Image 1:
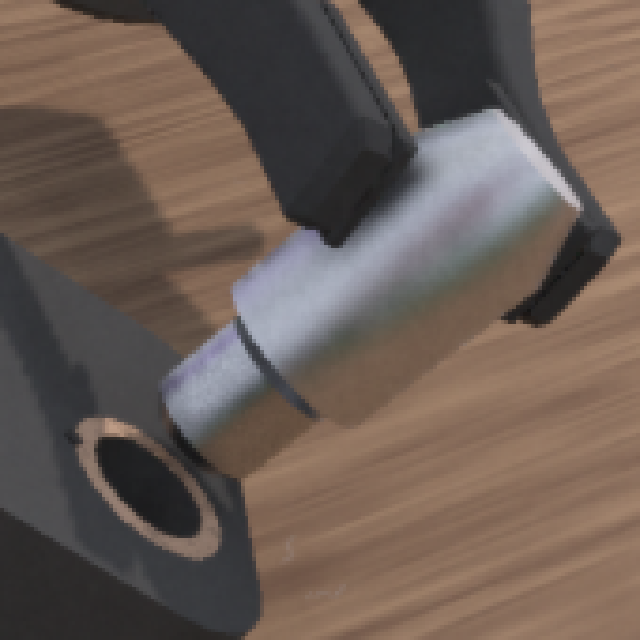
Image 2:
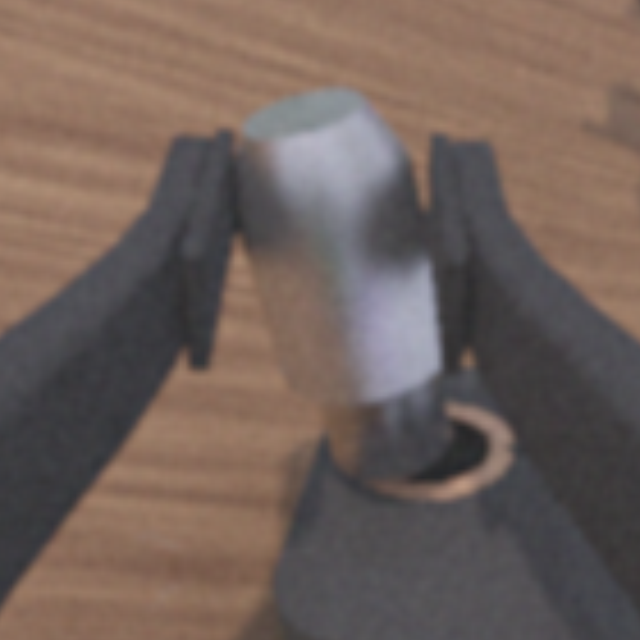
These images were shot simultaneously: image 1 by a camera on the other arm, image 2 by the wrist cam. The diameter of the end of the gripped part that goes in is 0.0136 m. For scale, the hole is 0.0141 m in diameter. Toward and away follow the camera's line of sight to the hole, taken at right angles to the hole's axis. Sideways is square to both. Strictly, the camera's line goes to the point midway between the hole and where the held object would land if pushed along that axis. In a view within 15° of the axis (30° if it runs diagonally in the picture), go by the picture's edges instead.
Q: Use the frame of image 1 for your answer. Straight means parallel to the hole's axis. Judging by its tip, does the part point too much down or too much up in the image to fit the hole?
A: up

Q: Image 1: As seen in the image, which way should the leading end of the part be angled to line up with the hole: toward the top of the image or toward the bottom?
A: bottom

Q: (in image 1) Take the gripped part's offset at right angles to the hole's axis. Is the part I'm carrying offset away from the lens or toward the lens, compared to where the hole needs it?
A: It's offset away from the lens.

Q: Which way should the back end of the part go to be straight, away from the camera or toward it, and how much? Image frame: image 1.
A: Toward the camera, 4 degrees.

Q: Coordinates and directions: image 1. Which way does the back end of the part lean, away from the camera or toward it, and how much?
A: Away from the camera, 4 degrees.
